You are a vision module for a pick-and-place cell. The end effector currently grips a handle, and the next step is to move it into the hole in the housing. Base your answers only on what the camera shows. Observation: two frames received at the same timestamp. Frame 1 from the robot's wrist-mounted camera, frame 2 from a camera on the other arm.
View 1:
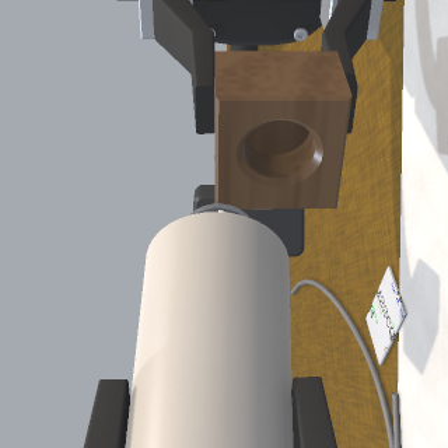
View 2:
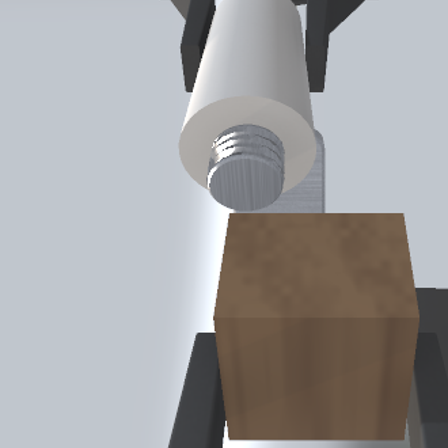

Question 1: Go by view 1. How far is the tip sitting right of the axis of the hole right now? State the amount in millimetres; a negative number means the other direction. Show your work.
Tip at [219, 228], hole at [279, 154]
Gap along the axis ≈ 14.7 mm
Pushed straight in, it lands at [218, 183]
Its miss has a component of 63.1 px left
Scale that way ≈ 4.23 px/mm
Offset = 63.1 / 4.23 = 14.9 mm
Answer: -14.9

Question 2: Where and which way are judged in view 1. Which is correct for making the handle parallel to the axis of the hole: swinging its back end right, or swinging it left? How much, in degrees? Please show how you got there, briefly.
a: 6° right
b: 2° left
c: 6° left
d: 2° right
Tip at [219, 228]
30 mm back along its center line: [213, 349]
If it were straight, that would be at [220, 349]
The difference has a component of 6.9 px left
At about 5.5 px/mm, that's 6.9 / 5.5 = 1.3 mm
Its back end leans asin(1.3 / 30) = 2° that way, so its tip points right
Answer: d

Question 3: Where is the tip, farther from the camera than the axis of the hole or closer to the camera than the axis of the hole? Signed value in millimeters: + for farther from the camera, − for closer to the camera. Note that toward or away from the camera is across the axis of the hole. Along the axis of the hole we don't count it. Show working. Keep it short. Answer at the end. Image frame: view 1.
Tip at [219, 228], hole at [279, 154]
Gap along the axis ≈ 14.7 mm
Pushed straight in, it lands at [218, 183]
Its miss has a component of 25.0 px farther from the camera
Scale that way ≈ 3.26 px/mm
Offset = 25.0 / 3.26 = 7.7 mm
Answer: 7.7
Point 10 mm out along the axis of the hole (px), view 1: [283, 182]
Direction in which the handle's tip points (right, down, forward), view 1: [0.02, -0.52, 0.86]
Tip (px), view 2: [245, 185]
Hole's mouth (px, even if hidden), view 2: [315, 277]
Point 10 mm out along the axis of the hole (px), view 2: [315, 235]
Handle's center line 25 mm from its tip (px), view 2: [251, 107]
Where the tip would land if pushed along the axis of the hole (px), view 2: [237, 245]
